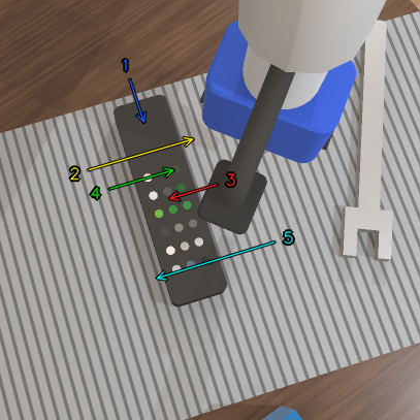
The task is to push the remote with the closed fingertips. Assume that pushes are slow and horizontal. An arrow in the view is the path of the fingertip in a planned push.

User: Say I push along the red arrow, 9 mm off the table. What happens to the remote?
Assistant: It slides along with almost no turn.
